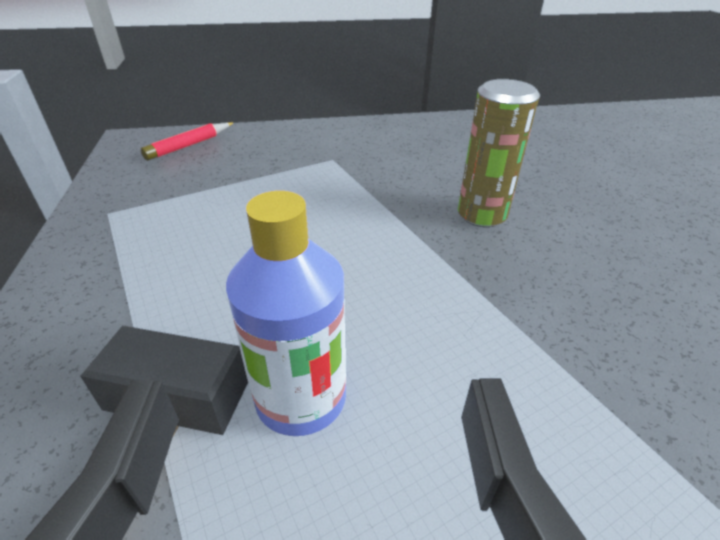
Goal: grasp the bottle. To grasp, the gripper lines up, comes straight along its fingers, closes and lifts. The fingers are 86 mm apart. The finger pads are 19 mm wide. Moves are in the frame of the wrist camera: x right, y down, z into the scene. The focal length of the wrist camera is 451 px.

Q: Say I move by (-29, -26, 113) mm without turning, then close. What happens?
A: It's held firmly, and lifts cleanly.

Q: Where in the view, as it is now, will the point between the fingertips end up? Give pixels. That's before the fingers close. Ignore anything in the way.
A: (284, 290)
